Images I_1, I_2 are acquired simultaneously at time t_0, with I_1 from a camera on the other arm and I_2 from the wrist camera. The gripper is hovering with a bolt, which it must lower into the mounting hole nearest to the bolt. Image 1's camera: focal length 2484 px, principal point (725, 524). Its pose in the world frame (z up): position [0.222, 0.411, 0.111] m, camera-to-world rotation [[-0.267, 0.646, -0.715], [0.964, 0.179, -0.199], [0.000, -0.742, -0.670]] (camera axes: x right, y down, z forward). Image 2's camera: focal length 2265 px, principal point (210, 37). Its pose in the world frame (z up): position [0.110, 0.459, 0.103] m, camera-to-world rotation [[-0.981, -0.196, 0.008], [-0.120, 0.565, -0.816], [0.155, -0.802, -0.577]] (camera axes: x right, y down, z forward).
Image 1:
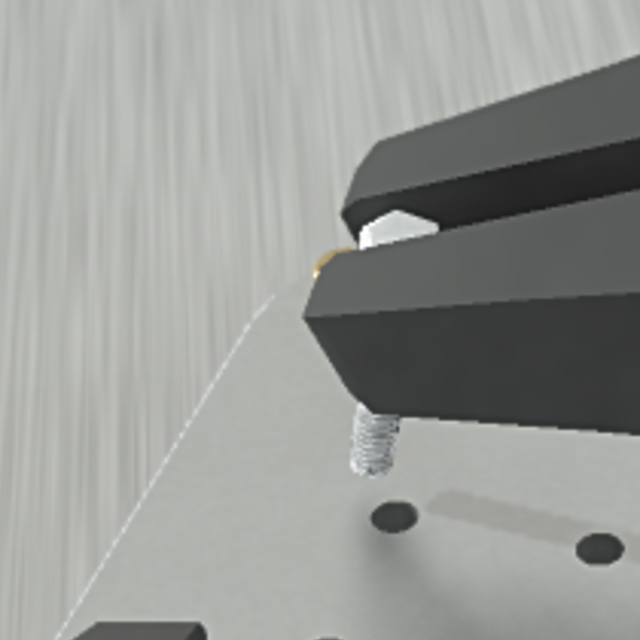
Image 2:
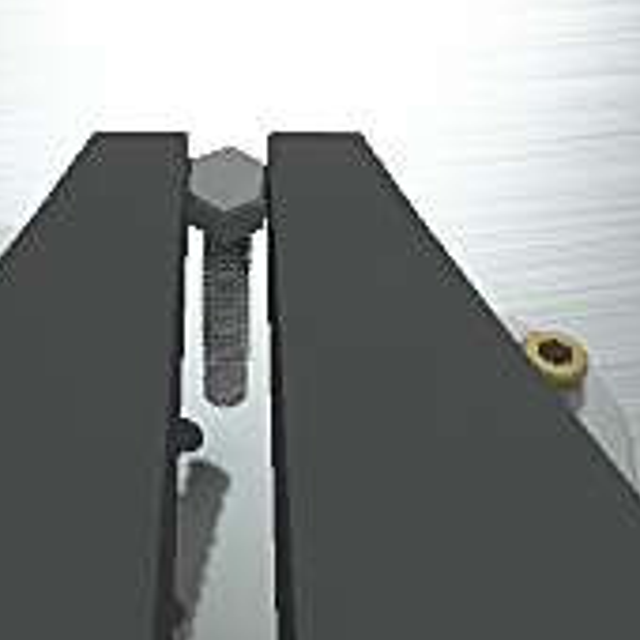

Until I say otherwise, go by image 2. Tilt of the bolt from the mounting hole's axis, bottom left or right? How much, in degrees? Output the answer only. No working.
7° right
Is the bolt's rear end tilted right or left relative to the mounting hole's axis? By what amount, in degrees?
7° left
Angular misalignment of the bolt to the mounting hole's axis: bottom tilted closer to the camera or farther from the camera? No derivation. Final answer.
Farther
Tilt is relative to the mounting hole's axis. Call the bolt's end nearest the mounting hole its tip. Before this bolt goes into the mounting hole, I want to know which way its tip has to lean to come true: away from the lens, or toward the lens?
Toward the lens
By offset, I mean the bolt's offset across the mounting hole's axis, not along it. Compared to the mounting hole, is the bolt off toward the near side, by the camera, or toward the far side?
Toward the far side, 2.5 mm.
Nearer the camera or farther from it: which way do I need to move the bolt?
Nearer the camera.
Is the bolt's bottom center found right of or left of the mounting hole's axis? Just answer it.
Right
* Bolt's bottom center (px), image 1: (371, 462)
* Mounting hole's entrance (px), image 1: (395, 516)
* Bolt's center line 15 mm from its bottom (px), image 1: (393, 317)
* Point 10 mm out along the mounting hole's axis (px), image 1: (381, 402)
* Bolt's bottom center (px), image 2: (225, 390)
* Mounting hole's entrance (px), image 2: (178, 435)
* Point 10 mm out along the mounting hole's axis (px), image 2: (202, 320)
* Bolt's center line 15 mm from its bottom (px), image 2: (226, 253)
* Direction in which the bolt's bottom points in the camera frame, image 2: [0.00, 0.66, 0.75]
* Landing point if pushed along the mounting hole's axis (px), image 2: (219, 416)
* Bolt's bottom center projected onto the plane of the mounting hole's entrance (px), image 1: (374, 487)
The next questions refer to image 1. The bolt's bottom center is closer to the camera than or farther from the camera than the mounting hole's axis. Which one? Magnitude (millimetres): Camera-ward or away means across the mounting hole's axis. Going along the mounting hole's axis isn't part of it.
3.2 mm farther
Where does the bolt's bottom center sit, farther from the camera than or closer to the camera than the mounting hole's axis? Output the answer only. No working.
Farther
